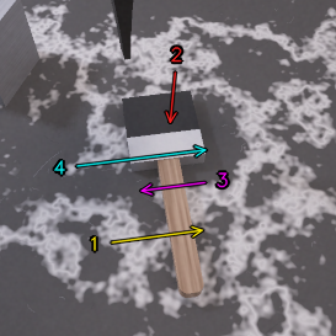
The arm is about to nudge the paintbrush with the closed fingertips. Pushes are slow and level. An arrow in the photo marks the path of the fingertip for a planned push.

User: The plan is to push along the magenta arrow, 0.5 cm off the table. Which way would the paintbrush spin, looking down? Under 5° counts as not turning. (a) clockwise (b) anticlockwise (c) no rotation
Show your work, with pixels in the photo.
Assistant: The push goes from (205, 182) to (141, 190).
In the photo, it goes mostly left.
The center of mass is at (167, 160).
The push's line passes below the center of mass.
Pushing left, below the center of mass, turns it clockwise.
Answer: a
